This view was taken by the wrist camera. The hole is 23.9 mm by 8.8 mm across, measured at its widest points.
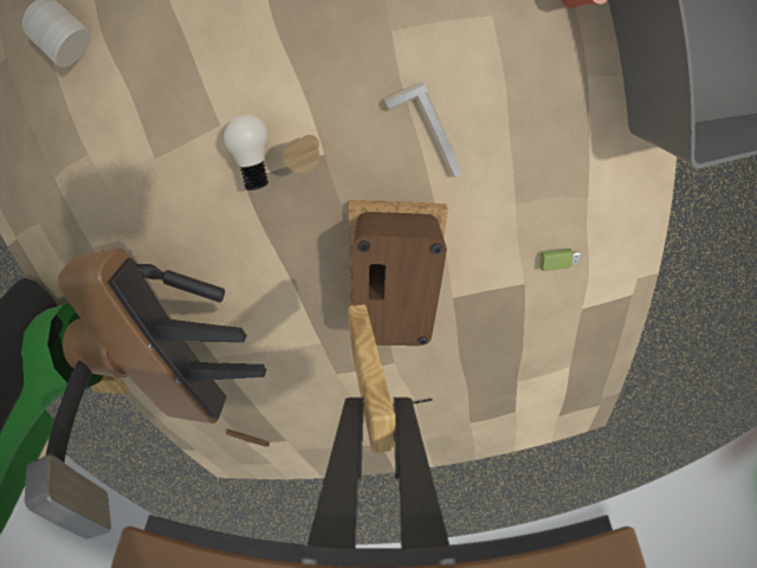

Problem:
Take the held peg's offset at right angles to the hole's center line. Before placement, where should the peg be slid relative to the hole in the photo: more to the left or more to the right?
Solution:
It should be slid more to the right.
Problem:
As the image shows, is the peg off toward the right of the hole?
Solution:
No
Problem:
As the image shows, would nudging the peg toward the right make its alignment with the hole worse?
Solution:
No
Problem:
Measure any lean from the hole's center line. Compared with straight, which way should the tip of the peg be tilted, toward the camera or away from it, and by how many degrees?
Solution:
Toward the camera, 3°
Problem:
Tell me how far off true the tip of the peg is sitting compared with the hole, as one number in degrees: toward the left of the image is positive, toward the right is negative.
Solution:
10°
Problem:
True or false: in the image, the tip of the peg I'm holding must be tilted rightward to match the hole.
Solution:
True
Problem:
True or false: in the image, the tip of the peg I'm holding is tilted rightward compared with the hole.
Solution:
False
